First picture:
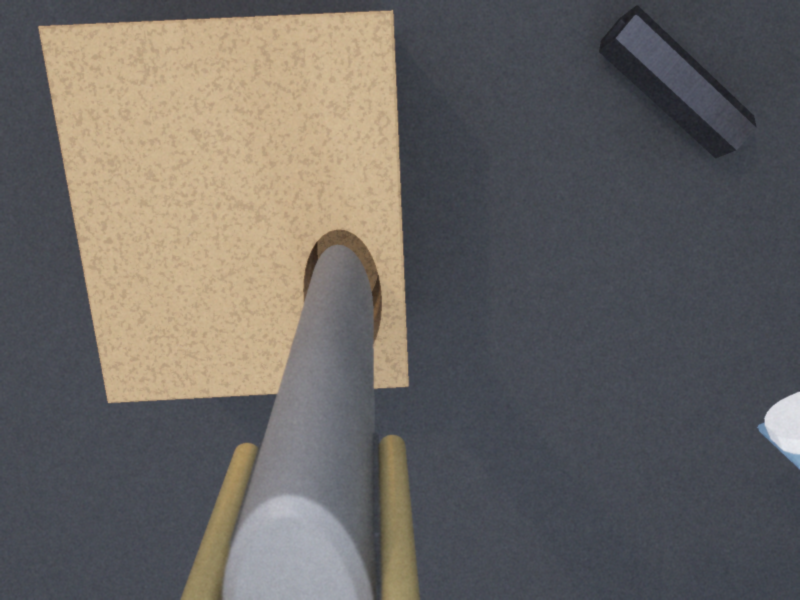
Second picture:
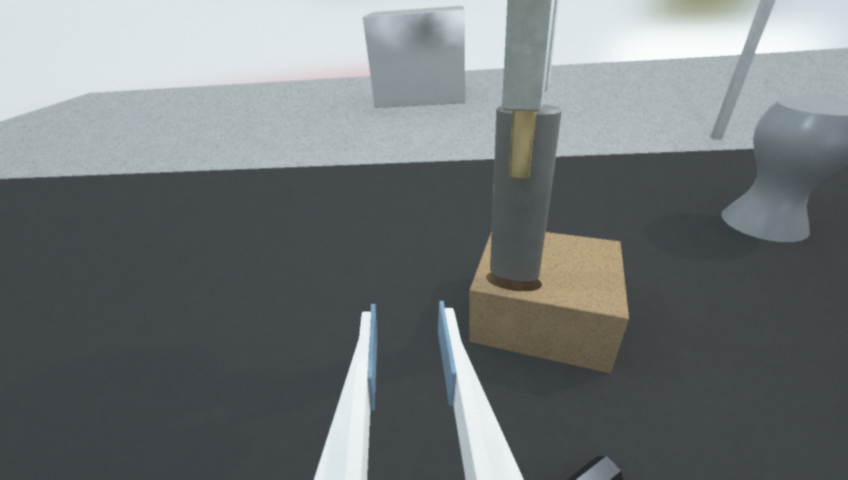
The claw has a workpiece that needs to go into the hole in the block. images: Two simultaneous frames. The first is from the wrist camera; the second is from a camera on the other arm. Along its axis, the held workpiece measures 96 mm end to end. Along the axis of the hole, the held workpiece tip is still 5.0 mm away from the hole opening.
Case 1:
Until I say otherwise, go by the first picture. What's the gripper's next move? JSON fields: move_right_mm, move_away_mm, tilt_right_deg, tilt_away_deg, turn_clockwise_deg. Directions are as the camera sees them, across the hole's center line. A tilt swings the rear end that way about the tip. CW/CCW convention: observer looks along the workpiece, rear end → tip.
{"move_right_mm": 0.0, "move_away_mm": 0.0, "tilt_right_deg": 0, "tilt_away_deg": 0, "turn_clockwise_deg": 0}
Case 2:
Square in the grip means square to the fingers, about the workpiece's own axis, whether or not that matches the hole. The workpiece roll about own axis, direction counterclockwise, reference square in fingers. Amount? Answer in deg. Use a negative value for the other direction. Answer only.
0
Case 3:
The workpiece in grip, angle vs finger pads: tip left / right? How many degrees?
0°
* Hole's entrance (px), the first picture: x=342, y=299
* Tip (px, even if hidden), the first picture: x=341, y=306
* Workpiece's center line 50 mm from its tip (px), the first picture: x=328, y=408
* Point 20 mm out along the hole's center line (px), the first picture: x=338, y=329
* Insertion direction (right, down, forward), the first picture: [-0.03, -0.30, 0.95]
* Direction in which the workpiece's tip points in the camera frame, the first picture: [-0.03, -0.30, 0.95]
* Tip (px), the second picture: x=514, y=274
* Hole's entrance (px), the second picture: x=513, y=280
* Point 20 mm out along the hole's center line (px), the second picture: x=515, y=253
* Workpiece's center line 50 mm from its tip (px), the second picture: x=520, y=198
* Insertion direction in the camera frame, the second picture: [0.07, 0.82, 0.56]
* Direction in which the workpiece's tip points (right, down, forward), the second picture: [0.07, 0.82, 0.56]
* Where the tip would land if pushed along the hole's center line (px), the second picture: x=513, y=280
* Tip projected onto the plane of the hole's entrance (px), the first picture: x=342, y=299
